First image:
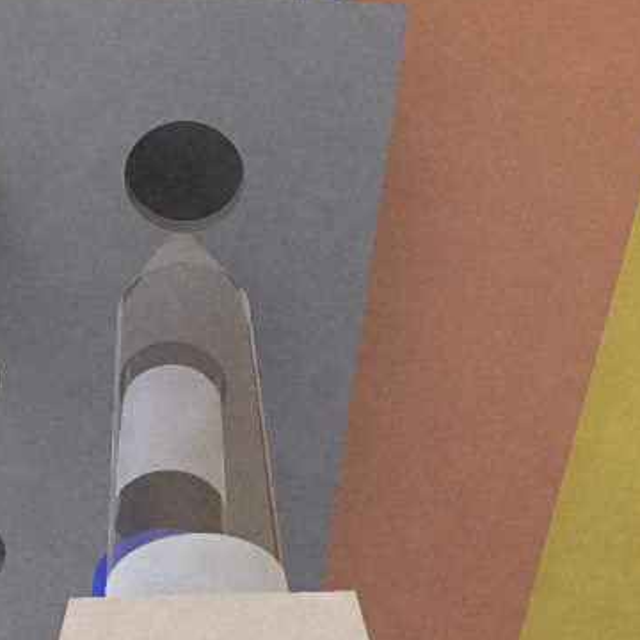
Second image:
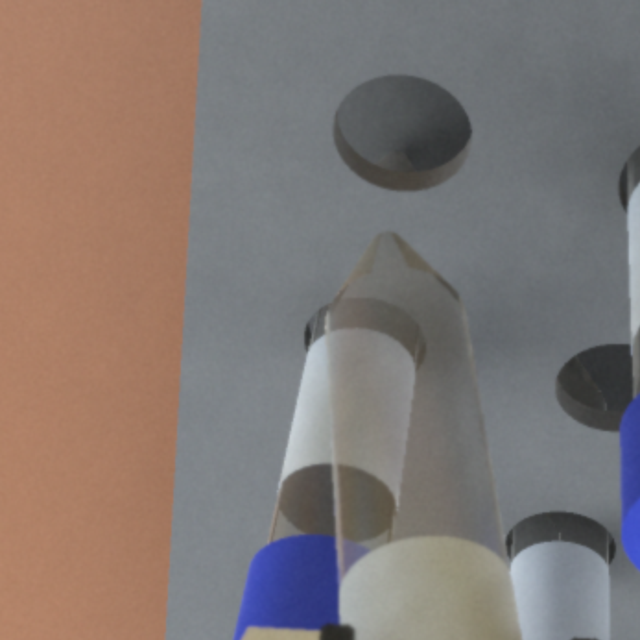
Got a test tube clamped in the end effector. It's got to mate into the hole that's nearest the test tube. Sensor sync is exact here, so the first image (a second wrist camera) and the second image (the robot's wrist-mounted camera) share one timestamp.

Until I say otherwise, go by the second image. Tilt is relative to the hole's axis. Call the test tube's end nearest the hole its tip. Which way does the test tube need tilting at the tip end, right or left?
Right
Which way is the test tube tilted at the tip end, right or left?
Left
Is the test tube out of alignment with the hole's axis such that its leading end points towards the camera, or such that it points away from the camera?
away
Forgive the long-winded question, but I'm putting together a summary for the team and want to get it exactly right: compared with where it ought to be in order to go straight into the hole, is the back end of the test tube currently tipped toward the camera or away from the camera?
Toward
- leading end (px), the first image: (180, 245)
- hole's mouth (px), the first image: (184, 178)
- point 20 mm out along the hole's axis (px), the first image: (183, 261)
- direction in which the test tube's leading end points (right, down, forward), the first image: [-0.03, -0.58, 0.82]
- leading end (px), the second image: (387, 244)
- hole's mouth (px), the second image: (402, 135)
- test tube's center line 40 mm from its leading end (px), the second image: (429, 621)
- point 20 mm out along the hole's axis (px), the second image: (378, 270)
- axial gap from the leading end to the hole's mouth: 16.0 mm
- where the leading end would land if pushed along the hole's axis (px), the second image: (405, 138)
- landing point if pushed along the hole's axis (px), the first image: (181, 181)
